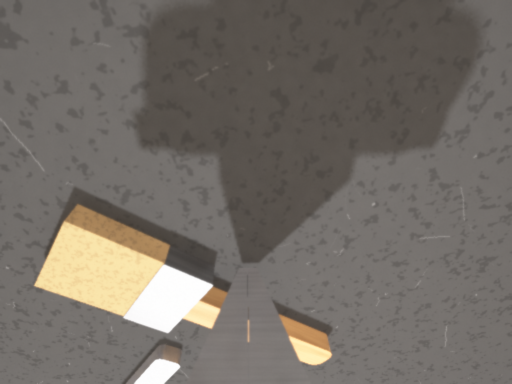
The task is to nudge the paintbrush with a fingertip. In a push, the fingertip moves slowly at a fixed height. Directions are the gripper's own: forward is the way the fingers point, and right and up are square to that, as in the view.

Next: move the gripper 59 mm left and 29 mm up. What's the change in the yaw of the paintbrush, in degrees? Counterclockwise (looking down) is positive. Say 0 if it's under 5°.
0

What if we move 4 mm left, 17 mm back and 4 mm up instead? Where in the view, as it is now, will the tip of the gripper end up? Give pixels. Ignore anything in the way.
(240, 297)

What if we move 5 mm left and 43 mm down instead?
(239, 322)

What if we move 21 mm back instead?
(248, 309)

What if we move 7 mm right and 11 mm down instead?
(260, 287)

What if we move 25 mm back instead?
(248, 317)
